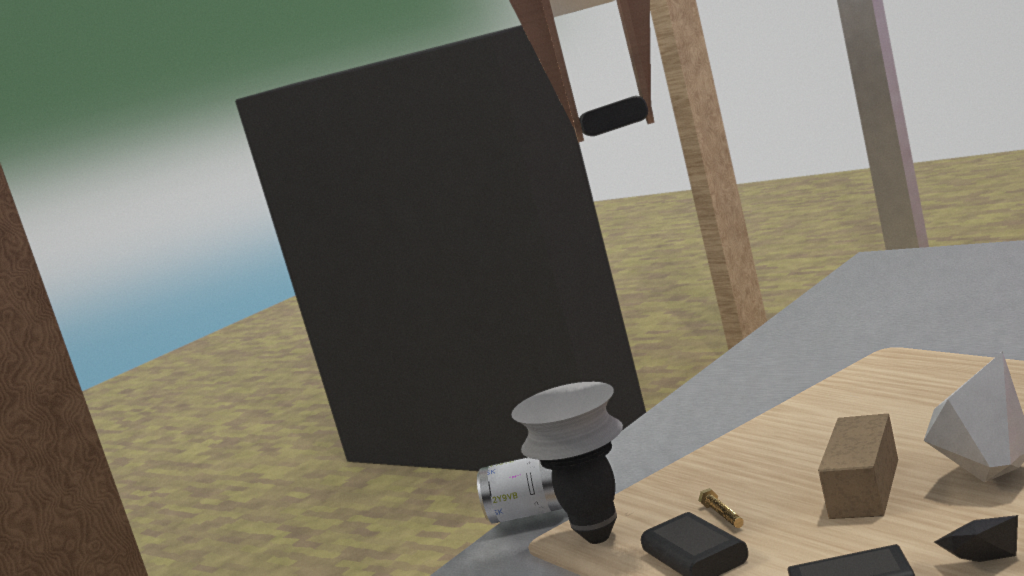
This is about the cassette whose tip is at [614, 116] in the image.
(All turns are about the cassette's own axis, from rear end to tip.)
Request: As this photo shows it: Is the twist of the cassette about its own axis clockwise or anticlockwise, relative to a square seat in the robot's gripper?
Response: anticlockwise
